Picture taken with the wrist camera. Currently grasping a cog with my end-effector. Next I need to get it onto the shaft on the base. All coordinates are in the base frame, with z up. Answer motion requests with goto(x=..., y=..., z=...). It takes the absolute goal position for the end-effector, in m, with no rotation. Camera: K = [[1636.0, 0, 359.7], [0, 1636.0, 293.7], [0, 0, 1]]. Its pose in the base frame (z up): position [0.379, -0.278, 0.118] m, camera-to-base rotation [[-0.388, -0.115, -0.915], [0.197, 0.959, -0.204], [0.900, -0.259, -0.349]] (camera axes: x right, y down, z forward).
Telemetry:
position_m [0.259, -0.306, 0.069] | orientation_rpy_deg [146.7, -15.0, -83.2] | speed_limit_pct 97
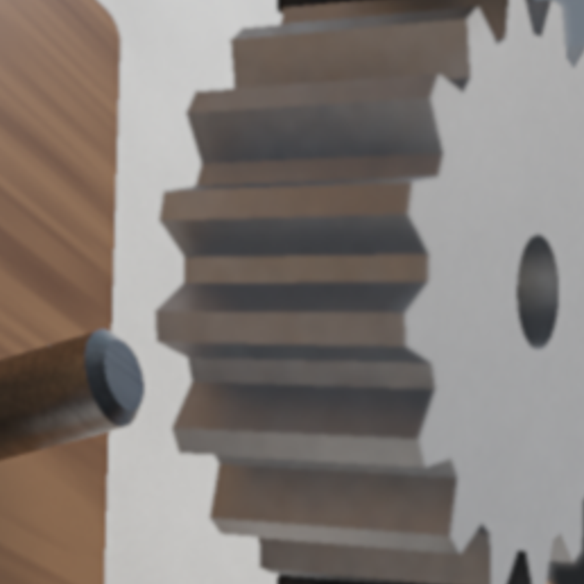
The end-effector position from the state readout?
[0.259, -0.306, 0.069]
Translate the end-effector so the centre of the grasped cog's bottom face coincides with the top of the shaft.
goto(x=0.262, y=-0.303, z=0.052)
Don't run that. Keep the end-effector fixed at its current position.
goto(x=0.259, y=-0.306, z=0.069)
